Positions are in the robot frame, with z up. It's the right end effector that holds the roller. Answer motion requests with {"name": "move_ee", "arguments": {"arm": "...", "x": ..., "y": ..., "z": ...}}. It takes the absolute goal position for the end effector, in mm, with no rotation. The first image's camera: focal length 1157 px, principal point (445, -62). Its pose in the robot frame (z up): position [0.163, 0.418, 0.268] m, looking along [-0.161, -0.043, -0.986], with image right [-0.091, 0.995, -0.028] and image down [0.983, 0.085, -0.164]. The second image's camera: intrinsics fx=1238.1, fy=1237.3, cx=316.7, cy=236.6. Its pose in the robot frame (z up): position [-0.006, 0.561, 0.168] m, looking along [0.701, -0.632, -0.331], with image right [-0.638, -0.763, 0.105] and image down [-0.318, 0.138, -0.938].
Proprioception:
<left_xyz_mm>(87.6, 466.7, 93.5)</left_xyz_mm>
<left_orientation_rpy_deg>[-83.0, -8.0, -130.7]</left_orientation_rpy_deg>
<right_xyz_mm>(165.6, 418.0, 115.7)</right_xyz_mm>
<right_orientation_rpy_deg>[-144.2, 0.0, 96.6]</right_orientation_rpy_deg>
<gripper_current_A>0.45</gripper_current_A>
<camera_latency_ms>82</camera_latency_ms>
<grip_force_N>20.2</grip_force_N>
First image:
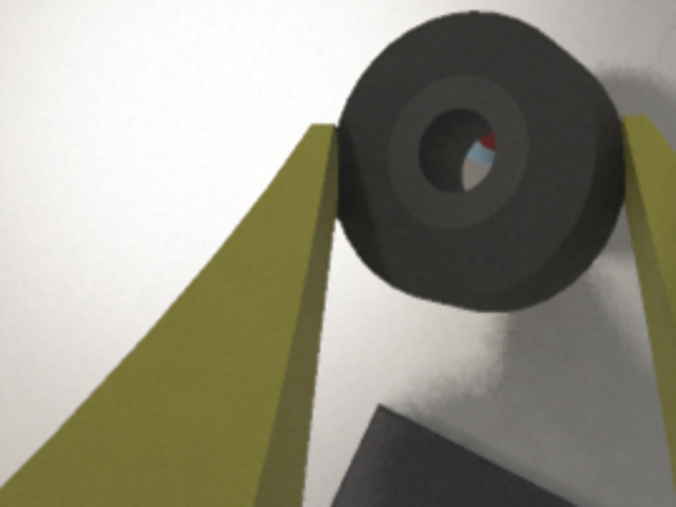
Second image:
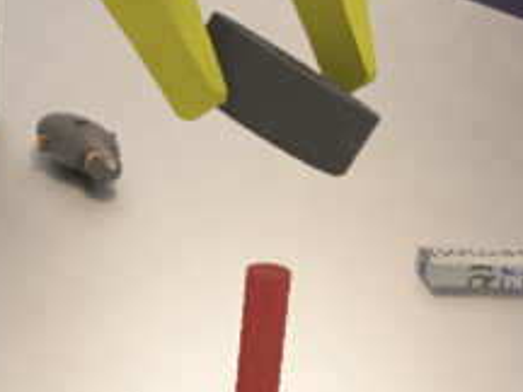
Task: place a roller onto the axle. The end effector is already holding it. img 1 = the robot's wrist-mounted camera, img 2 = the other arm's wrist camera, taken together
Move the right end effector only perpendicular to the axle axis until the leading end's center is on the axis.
{"name": "move_ee", "arguments": {"arm": "right", "x": 159.0, "y": 417.9, "z": 115.7}}
